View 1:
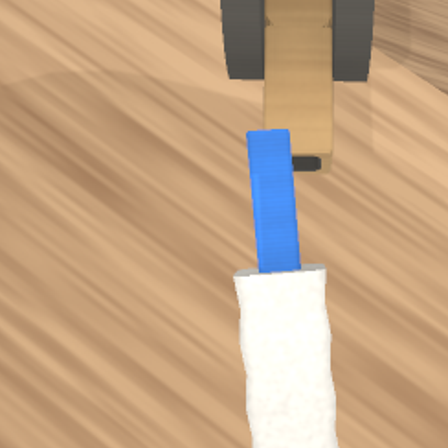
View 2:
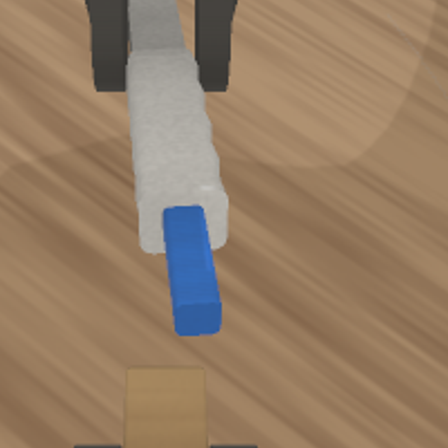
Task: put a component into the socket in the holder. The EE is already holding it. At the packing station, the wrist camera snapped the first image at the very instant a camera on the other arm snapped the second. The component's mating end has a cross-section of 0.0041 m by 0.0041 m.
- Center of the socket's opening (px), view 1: (298, 163)
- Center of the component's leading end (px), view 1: (268, 131)
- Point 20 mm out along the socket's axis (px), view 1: (298, 344)
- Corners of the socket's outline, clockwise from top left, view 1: (276, 156), (320, 156), (319, 171), (278, 170)
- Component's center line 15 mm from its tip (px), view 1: (281, 287)
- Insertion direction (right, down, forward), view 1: [-0.01, -0.99, 0.17]
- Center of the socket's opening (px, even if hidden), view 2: (165, 381)
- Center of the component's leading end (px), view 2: (198, 319)
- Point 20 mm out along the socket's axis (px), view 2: (165, 207)
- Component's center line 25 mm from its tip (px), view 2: (172, 153)
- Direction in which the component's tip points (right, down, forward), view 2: [0.08, 0.56, -0.82]
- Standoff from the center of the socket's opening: 1 mm
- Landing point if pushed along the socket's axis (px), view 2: (198, 328)
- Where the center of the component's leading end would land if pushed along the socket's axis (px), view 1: (268, 123)
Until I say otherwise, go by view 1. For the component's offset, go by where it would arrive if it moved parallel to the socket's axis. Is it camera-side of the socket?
Yes.
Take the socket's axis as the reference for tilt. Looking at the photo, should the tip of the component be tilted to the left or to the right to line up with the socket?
To the right.
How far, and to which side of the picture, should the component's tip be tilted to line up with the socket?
5° to the right
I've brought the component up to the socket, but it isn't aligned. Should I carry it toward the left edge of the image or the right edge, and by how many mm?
The right edge, 3 mm
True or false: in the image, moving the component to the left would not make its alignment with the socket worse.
False
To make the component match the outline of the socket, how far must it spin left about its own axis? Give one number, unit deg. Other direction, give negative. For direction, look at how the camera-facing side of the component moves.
0
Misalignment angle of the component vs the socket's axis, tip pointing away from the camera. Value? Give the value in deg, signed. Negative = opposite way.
-17
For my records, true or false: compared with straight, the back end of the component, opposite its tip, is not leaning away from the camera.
False
